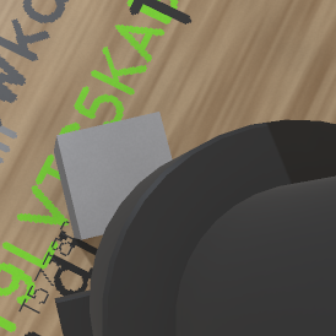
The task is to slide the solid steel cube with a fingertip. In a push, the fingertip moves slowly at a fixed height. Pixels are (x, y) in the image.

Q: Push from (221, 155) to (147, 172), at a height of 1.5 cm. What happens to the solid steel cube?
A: It slides along with almost no turn.
